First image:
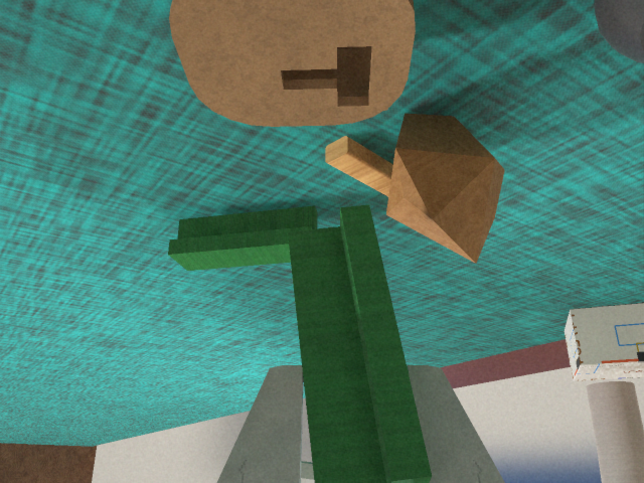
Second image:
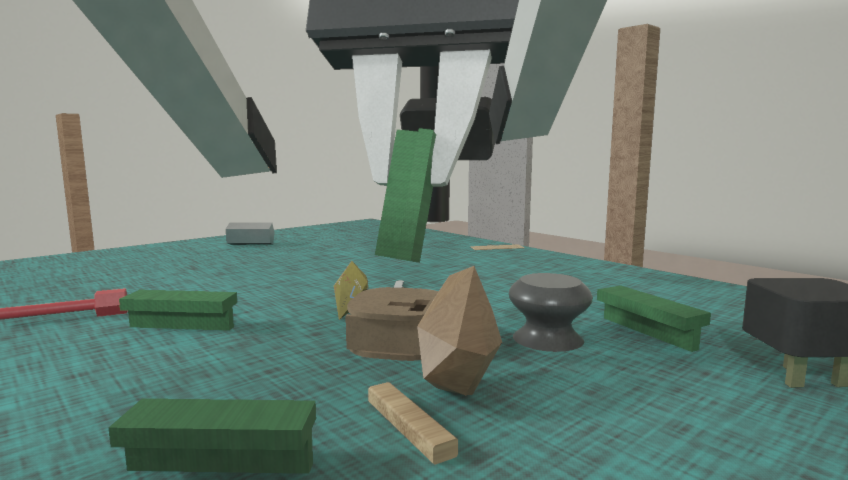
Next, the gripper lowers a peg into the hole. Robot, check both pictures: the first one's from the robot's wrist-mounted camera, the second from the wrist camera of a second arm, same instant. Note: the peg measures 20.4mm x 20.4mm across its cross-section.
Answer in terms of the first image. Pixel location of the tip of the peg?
(328, 235)
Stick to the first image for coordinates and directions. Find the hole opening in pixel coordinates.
(326, 79)
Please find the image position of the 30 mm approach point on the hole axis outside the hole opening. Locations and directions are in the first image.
(327, 188)
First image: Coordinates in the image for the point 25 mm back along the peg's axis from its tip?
(341, 319)
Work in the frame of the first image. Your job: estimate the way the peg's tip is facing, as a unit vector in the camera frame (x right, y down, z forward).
[-0.12, -0.78, 0.61]
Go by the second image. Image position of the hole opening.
(407, 304)
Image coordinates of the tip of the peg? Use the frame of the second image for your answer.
(395, 258)
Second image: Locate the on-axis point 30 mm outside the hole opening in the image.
(407, 251)
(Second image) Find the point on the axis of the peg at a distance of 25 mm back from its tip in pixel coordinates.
(404, 209)
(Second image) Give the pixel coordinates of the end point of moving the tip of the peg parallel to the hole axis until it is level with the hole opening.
(396, 317)
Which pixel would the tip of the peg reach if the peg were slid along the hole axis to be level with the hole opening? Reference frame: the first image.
(327, 134)
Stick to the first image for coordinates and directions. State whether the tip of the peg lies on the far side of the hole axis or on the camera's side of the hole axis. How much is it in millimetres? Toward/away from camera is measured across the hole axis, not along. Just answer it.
23.2 mm to the far side
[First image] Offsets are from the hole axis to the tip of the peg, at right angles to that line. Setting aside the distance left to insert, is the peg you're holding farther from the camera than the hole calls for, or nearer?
Farther
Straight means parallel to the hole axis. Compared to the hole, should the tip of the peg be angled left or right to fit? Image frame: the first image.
Right.
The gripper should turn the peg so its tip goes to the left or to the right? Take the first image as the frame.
So the tip goes to the right.
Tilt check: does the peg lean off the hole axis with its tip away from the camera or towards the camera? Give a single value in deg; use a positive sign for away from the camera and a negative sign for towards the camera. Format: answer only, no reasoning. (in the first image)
14
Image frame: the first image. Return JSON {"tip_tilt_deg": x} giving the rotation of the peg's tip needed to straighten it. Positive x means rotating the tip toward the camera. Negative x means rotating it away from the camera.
{"tip_tilt_deg": 14}
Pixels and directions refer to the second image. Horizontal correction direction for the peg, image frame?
right
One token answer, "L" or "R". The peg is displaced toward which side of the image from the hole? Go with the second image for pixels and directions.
L
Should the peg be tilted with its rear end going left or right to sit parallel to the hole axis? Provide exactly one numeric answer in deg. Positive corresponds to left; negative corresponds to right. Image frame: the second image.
10
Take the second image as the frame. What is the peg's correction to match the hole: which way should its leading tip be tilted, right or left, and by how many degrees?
Right, 10 degrees
